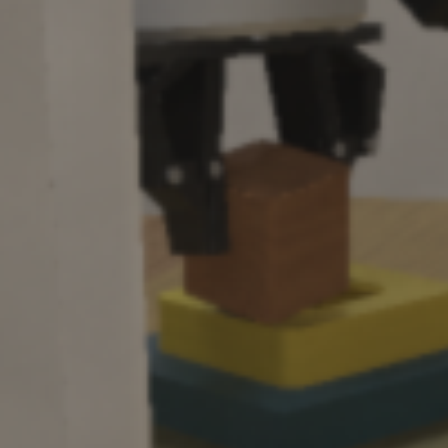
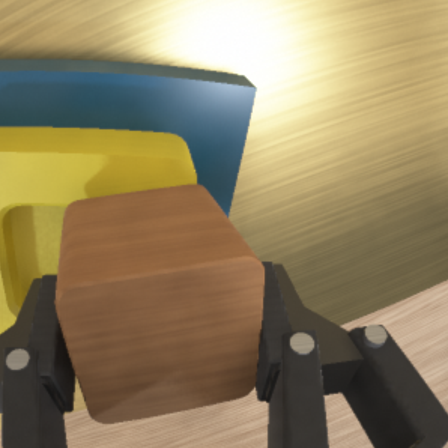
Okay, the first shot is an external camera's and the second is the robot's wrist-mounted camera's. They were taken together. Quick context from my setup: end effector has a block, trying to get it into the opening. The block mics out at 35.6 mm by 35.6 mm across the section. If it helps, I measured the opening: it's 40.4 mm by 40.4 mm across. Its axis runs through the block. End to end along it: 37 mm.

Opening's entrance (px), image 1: (291,292)
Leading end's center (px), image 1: (266,290)
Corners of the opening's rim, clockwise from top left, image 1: (194,294), (301,269), (389,289), (280,316)
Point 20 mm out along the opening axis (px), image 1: (288,224)
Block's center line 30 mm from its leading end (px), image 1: (266,191)
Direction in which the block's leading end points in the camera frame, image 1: [-0.03, 0.95, 0.31]
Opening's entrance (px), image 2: (76,272)
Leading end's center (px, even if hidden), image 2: (143,255)
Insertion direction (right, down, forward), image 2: [-0.13, -0.62, 0.77]
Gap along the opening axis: 5 mm
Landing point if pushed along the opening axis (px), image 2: (142,243)
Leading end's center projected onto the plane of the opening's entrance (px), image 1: (266,309)
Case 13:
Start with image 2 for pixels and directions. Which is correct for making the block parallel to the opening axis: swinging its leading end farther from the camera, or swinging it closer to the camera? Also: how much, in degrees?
Closer, 10°
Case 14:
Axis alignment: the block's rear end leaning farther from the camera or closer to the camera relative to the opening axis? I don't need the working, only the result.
Closer
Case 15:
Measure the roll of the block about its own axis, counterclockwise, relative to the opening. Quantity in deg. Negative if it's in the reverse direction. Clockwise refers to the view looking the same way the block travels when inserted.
9
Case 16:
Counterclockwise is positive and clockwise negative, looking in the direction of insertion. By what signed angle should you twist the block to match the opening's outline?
-9°
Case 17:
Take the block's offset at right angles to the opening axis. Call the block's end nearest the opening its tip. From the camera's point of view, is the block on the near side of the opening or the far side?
The near side.
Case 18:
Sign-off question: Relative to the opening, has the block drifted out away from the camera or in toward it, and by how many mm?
In toward the camera, 11 mm
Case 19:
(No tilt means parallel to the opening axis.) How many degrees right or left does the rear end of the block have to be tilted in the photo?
4° left.
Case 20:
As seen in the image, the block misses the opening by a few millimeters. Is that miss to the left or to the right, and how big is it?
To the right, 18 mm
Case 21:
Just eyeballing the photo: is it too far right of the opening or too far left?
It's too far right.
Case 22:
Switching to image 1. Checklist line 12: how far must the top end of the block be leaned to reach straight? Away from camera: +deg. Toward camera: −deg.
10°
